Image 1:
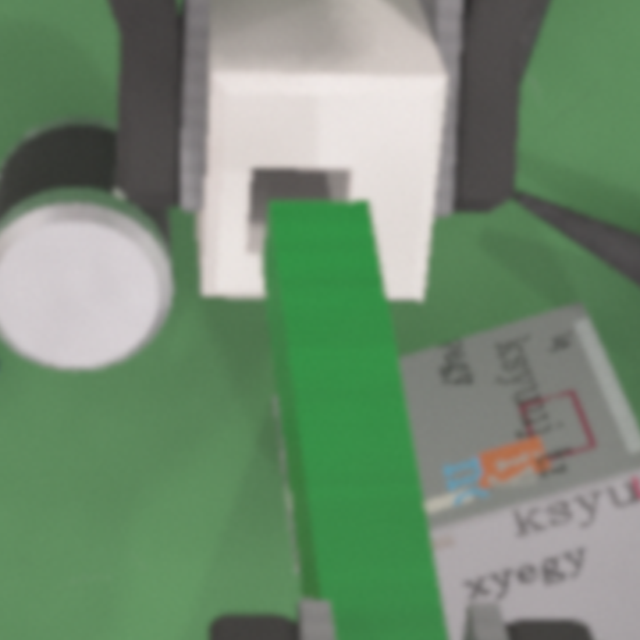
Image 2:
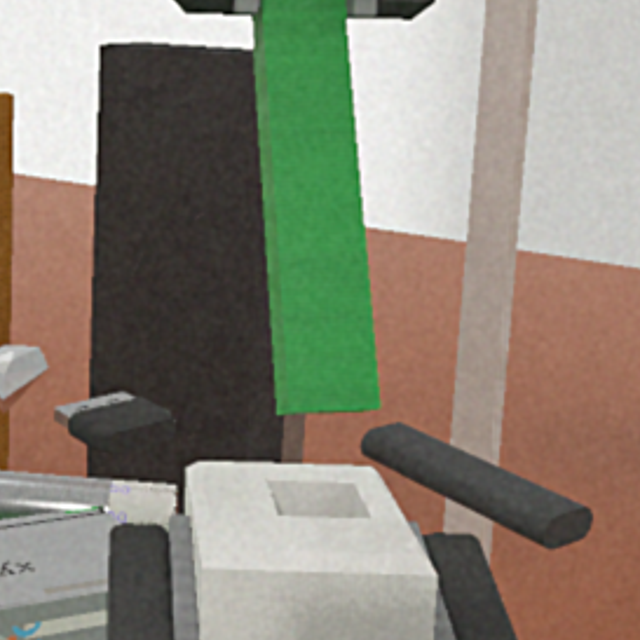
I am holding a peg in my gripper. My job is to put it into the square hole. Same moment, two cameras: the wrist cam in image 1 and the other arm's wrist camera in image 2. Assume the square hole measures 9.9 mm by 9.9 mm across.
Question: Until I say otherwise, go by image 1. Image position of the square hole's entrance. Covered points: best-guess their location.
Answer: (297, 212)
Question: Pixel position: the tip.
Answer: (314, 232)
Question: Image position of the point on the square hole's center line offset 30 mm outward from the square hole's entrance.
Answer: (326, 387)
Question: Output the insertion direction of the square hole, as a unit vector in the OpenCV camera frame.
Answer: [0.01, -0.44, 0.90]
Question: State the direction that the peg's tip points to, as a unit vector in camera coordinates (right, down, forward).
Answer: [-0.05, -0.74, 0.67]
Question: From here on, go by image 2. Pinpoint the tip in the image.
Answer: (327, 412)
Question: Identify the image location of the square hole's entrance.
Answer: (318, 497)
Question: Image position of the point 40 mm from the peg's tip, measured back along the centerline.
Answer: (300, 52)
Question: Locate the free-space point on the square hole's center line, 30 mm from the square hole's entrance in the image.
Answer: (332, 228)
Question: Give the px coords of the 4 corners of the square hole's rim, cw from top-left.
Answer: (267, 478), (354, 480), (373, 517), (279, 515)
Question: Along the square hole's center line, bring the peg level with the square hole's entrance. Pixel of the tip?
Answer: (321, 513)
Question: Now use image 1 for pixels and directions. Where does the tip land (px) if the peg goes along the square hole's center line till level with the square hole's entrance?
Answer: (303, 175)
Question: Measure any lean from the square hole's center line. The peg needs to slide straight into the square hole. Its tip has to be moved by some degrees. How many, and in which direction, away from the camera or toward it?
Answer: 21.6 degrees, away from the camera.
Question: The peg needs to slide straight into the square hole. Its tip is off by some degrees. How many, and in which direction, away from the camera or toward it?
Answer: 21.6 degrees, toward the camera.
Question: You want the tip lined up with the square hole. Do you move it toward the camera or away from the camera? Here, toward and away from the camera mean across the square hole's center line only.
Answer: away
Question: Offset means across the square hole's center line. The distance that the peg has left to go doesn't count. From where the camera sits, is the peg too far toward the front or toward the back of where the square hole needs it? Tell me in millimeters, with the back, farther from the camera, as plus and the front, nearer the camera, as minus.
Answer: -4.1 mm
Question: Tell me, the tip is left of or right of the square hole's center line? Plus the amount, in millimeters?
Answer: right, 1.2 mm
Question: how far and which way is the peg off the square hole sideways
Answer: 1.2 mm right
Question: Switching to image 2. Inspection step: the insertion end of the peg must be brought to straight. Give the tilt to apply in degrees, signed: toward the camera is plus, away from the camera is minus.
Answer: -20.4°
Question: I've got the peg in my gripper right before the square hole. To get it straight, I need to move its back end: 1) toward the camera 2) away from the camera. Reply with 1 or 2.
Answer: 1
